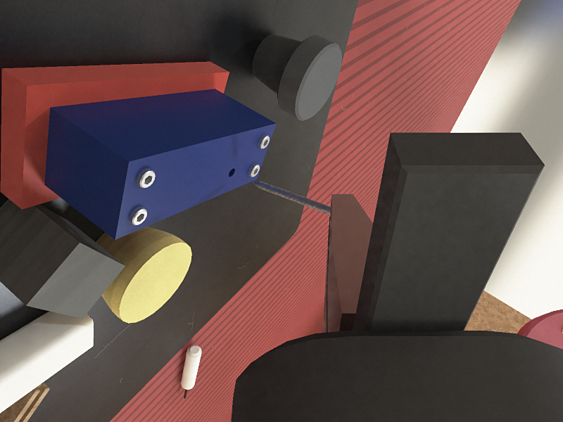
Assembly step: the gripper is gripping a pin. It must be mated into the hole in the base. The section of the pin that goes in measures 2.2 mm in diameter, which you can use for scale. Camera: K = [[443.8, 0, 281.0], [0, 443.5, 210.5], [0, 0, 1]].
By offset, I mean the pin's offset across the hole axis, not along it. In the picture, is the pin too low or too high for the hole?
It's too high in the picture.

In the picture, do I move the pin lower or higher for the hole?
Move it lower in the picture.

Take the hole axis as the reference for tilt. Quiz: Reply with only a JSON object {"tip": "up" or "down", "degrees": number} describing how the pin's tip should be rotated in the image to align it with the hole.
{"tip": "up", "degrees": 9}

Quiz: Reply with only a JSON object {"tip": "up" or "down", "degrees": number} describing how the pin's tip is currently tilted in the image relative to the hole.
{"tip": "down", "degrees": 9}

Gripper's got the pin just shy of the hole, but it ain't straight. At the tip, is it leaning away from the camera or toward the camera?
Away

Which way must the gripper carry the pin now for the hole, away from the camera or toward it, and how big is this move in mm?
Toward the camera, 2.5 mm.

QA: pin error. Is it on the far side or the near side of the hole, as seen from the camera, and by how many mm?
Far side, 2.5 mm

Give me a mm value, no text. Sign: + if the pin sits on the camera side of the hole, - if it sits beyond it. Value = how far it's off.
-2.5
